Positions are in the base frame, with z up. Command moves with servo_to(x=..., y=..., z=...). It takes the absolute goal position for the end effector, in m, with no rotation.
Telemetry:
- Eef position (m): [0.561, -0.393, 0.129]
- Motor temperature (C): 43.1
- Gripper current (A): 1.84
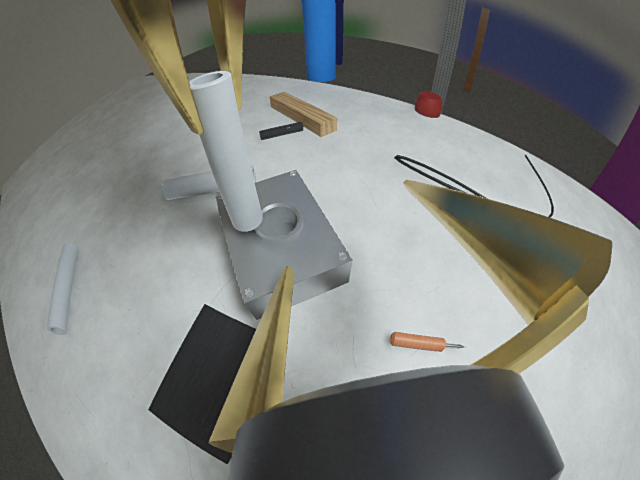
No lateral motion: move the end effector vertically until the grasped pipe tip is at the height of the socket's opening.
servo_to(x=0.561, y=-0.393, z=0.127)
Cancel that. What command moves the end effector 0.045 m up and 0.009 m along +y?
servo_to(x=0.561, y=-0.384, z=0.174)
